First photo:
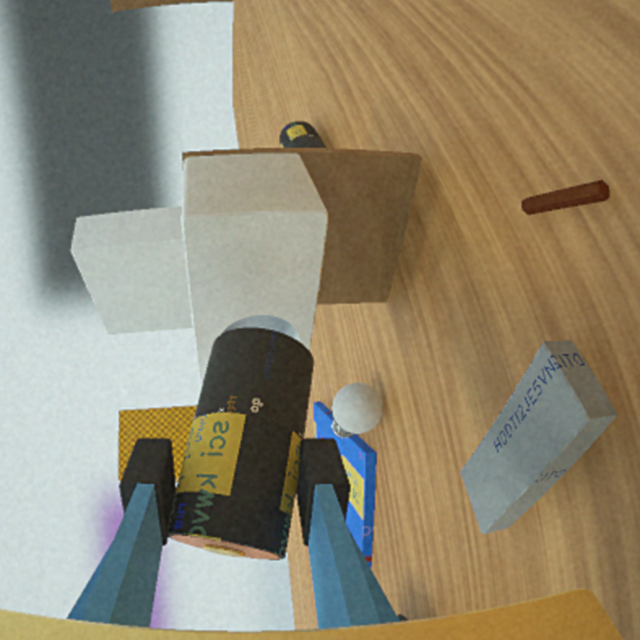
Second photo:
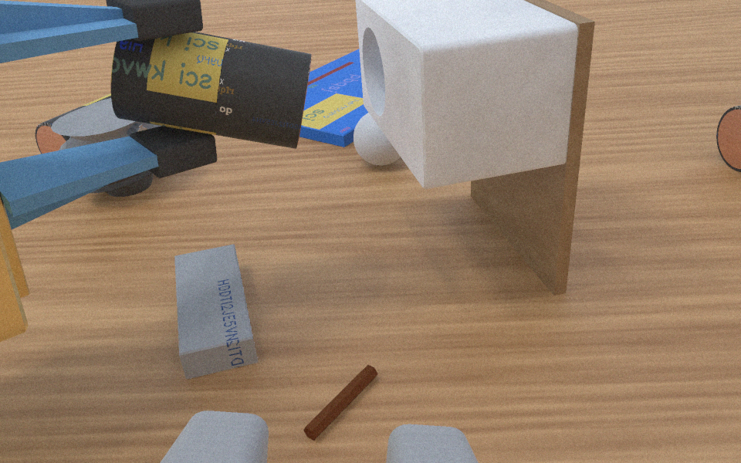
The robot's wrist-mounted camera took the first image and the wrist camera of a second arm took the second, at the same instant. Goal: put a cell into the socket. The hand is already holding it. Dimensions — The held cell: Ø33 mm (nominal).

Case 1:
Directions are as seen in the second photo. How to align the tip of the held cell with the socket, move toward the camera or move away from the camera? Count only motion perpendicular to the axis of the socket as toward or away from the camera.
Away

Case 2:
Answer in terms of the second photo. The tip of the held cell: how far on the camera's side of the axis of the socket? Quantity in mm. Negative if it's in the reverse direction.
27.7

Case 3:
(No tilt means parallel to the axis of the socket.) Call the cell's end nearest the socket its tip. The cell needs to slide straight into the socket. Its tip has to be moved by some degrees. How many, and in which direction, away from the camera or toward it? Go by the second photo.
6 degrees, away from the camera.

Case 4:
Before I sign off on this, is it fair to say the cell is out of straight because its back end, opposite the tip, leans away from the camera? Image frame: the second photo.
Yes

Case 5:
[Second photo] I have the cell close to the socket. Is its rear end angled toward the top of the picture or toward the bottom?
Top

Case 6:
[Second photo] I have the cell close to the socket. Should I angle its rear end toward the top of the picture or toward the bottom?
Bottom
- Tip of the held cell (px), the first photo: (262, 356)
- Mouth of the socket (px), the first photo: (258, 346)
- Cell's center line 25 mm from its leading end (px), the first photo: (248, 428)
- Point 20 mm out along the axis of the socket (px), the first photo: (263, 383)
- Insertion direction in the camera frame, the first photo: [-0.09, -0.77, 0.63]
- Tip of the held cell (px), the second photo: (304, 102)
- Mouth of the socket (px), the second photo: (373, 72)
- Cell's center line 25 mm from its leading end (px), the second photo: (232, 89)
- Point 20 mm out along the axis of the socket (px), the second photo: (323, 79)
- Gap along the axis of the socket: 32.2 mm
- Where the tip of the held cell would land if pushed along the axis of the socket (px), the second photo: (393, 88)
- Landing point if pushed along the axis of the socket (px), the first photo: (252, 292)
